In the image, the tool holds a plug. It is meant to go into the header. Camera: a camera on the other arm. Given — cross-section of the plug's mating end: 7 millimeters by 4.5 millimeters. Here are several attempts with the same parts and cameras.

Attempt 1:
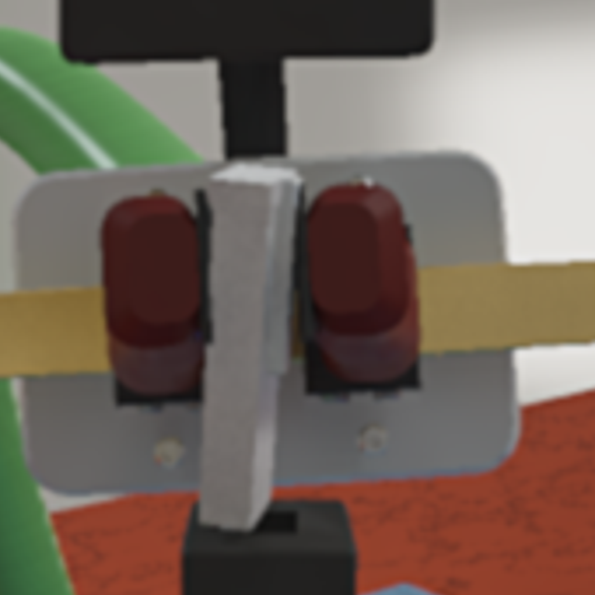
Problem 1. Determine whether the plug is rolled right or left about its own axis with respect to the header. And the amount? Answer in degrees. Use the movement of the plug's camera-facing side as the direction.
left, 13.6°
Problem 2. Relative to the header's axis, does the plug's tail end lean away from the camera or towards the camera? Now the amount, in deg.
towards, 9.1°
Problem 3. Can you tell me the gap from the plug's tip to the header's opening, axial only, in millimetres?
1.4 mm

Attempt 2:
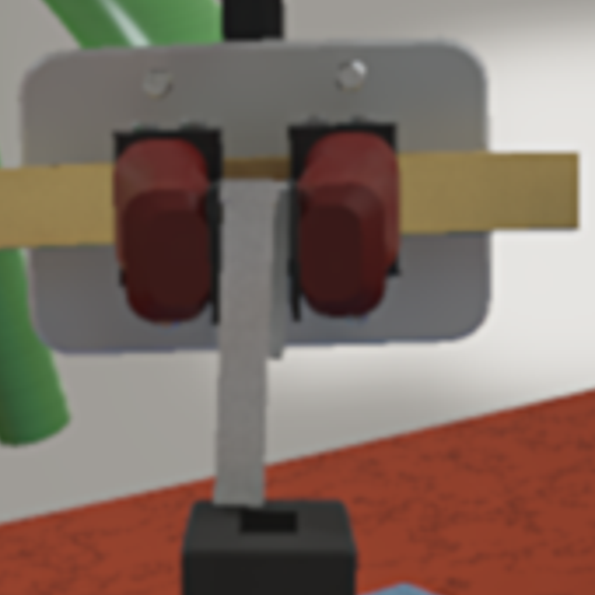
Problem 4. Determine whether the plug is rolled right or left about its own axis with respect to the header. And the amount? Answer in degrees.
right, 0.3°
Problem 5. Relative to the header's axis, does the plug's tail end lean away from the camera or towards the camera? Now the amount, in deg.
away, 3.0°
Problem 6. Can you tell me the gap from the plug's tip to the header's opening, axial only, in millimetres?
0.4 mm

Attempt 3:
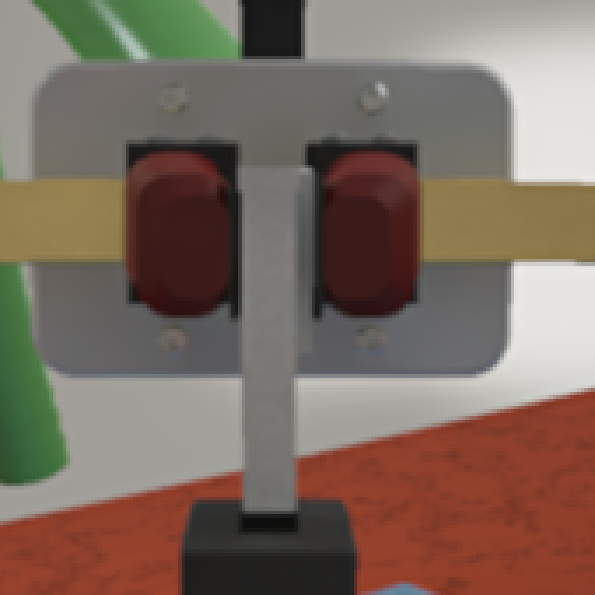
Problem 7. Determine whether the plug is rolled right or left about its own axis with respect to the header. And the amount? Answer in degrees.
0.0°
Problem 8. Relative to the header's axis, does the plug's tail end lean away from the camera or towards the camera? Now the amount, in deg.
0.0°
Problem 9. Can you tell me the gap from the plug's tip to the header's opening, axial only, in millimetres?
1.6 mm

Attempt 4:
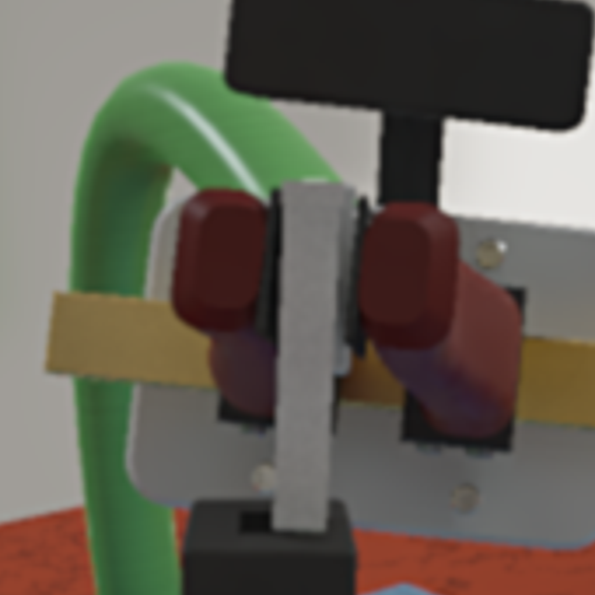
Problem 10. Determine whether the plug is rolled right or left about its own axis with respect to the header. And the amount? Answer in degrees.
left, 1.1°
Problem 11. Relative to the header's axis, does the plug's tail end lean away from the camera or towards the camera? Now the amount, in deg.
towards, 1.2°
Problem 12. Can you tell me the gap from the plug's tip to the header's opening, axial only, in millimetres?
0.5 mm

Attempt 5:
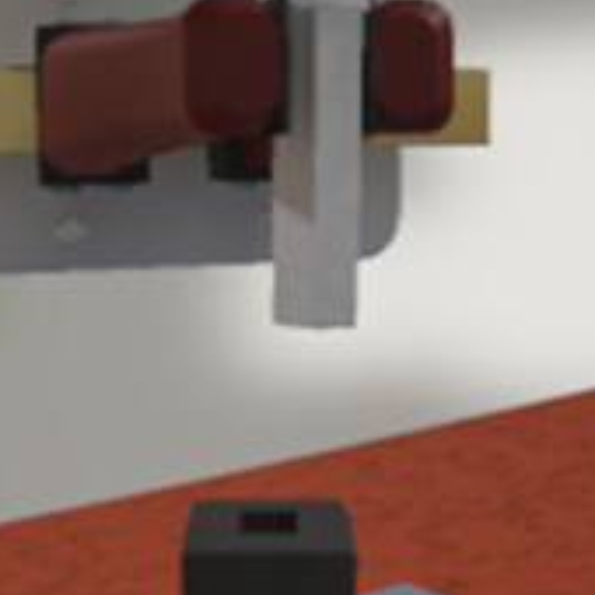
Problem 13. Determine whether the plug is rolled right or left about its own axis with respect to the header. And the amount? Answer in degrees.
right, 29.9°
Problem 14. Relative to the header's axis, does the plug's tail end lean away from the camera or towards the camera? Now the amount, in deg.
away, 2.3°
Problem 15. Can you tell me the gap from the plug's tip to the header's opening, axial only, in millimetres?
17.3 mm

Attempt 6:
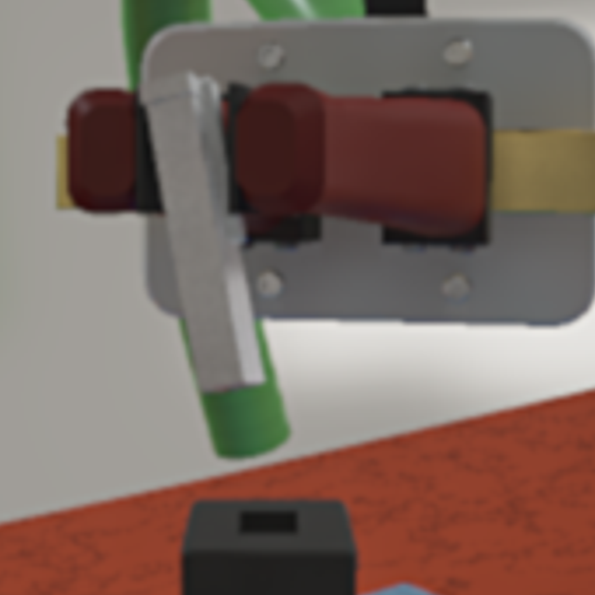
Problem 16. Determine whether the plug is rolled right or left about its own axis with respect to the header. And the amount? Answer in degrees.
left, 13.5°
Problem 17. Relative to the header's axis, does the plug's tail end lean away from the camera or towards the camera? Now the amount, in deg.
away, 11.5°
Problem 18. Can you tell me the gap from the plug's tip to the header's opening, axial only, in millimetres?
10.8 mm
